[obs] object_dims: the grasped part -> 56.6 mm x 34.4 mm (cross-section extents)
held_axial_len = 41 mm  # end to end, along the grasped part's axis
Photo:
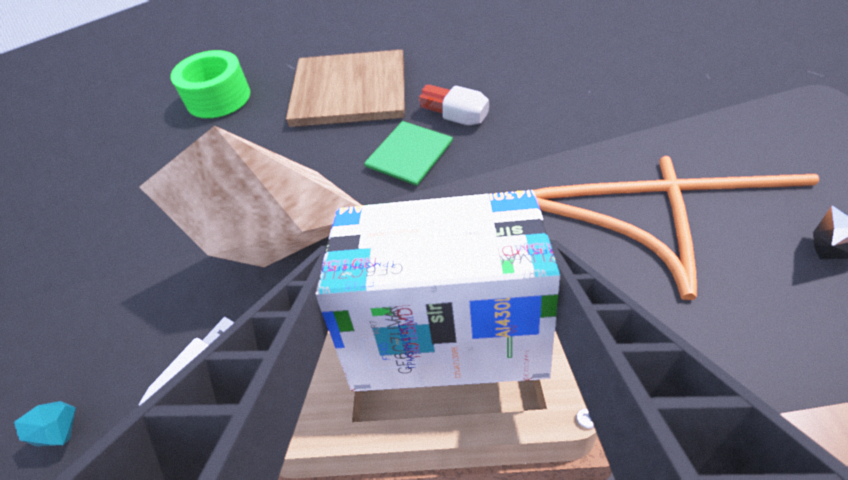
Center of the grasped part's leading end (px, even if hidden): (447, 338)
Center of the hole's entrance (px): (445, 365)
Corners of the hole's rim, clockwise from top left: (360, 328), (524, 317), (547, 409), (351, 422)
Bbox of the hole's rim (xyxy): [351, 317, 547, 422]
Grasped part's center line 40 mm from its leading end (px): (434, 239)
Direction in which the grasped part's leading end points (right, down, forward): [0.12, 0.76, 0.63]
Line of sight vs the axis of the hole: 36°
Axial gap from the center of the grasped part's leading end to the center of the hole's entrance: 12 mm
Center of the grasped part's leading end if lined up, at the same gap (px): (443, 342)
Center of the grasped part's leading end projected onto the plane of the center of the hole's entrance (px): (449, 361)
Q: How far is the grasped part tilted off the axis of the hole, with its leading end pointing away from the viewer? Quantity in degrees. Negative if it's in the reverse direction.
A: 0
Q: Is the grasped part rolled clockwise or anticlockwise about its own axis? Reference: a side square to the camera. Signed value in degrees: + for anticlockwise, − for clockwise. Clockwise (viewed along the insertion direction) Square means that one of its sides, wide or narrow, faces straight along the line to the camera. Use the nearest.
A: -4
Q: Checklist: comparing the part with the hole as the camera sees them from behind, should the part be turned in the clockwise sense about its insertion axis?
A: No
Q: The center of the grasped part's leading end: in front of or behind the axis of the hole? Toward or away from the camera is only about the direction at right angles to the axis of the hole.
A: Behind
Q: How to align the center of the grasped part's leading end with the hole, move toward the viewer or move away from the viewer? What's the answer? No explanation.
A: Toward
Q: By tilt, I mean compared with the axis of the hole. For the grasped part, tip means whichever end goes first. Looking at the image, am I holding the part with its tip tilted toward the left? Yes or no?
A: No
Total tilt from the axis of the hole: 2°
